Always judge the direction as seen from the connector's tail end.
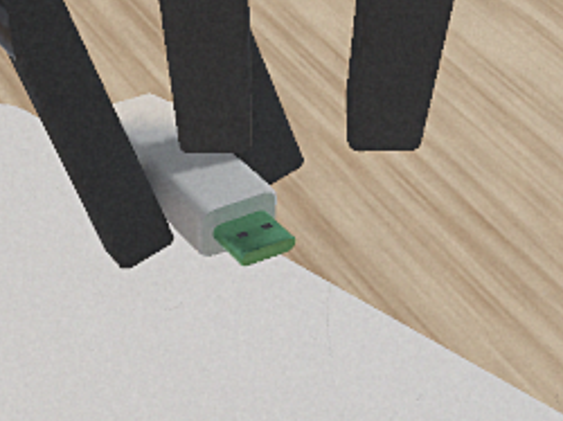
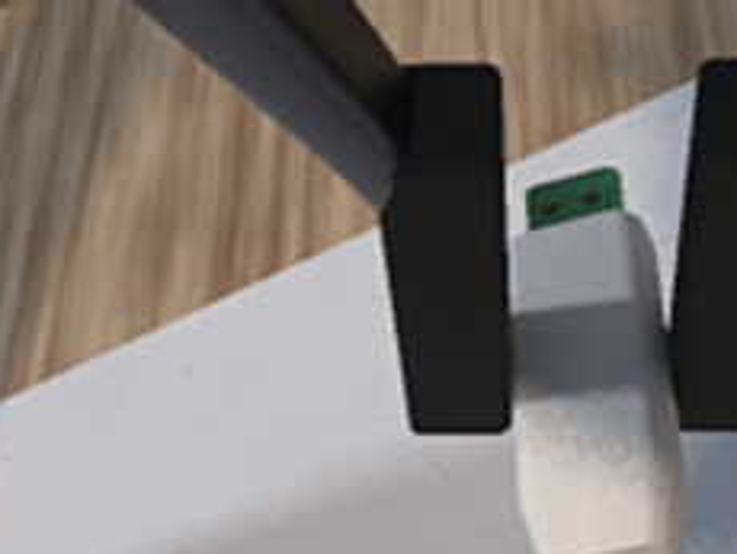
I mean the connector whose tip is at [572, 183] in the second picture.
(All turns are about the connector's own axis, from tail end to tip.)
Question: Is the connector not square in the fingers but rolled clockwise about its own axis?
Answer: No
